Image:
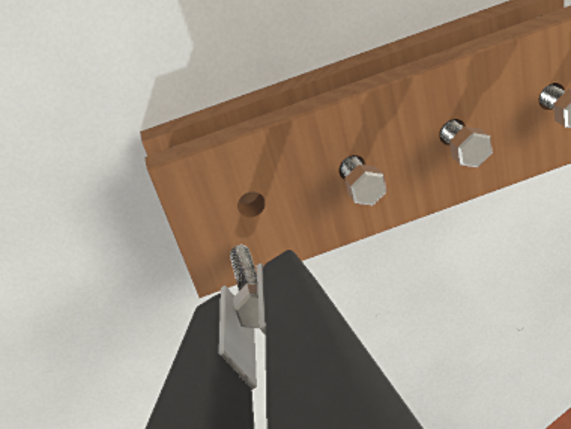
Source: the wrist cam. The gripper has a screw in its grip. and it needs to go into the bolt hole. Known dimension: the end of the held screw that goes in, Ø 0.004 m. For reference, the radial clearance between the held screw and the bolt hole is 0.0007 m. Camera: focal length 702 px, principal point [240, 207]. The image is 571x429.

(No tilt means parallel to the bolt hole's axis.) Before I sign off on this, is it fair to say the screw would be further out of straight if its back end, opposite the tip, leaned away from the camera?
No

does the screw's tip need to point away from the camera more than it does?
no

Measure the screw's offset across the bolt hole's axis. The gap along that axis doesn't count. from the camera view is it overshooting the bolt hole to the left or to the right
to the left

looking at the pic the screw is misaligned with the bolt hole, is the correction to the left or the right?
to the right

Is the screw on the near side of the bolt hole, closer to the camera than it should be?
No

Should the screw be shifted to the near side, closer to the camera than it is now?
Yes

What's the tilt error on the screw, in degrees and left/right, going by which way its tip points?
2° right

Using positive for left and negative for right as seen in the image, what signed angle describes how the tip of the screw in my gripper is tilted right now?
-2°

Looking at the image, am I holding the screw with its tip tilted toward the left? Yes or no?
No
